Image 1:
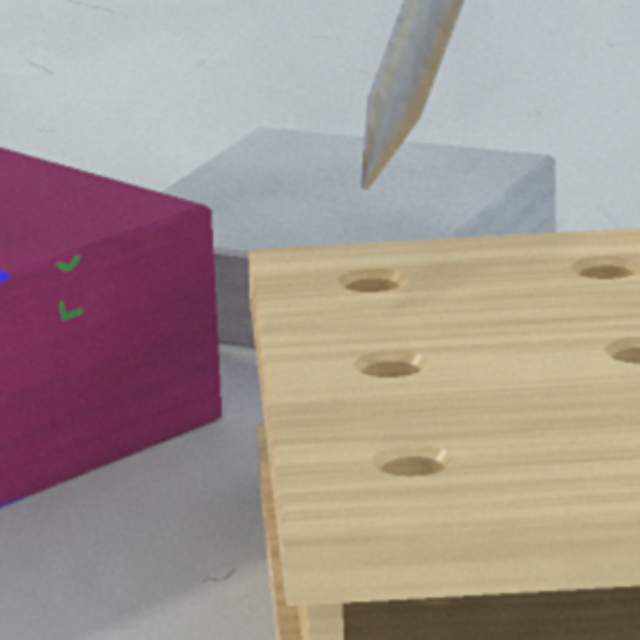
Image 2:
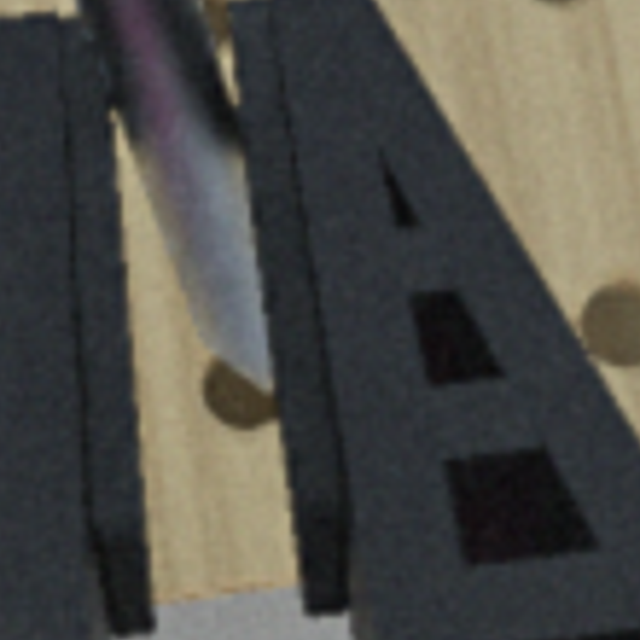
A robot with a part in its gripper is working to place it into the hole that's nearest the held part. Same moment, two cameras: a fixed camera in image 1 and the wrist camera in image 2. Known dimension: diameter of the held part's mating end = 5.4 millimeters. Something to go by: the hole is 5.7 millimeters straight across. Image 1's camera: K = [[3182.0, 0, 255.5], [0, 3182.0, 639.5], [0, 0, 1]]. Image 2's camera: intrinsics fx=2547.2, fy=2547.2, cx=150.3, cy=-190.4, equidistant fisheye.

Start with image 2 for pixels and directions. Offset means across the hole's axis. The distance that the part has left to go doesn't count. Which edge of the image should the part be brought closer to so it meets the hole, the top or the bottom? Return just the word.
top
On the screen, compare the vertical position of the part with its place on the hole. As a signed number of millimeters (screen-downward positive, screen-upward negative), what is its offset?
+2 mm
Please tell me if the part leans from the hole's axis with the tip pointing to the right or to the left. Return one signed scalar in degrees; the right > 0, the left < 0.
+9
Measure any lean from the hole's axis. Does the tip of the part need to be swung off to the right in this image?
No.
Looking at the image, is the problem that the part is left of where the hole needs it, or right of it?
It's right of it.
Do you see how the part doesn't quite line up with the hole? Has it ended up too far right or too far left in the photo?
It's ended up too far right.
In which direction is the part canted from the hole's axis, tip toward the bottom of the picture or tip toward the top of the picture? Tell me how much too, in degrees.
down, 21 degrees
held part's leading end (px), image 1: (364, 188)
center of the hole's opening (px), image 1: (390, 363)
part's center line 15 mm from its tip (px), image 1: (420, 36)
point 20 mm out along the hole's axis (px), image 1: (385, 164)
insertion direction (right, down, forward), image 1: [0.04, 0.90, 0.44]
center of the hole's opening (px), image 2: (246, 384)
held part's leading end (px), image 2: (269, 385)
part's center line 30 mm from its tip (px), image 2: (167, 87)
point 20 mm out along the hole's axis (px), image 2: (247, 346)
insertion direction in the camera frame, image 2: [0.03, 0.33, 0.94]
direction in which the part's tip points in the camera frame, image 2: [0.19, 0.64, 0.74]
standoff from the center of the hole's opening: 18 mm
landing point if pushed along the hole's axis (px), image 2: (265, 415)
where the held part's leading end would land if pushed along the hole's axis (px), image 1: (369, 368)
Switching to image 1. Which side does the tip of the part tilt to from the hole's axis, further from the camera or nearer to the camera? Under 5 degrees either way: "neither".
nearer
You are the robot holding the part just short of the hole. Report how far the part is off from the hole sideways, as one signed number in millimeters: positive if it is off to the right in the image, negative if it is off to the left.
-2 mm
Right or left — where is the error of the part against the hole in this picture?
Left
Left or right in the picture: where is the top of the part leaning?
Right
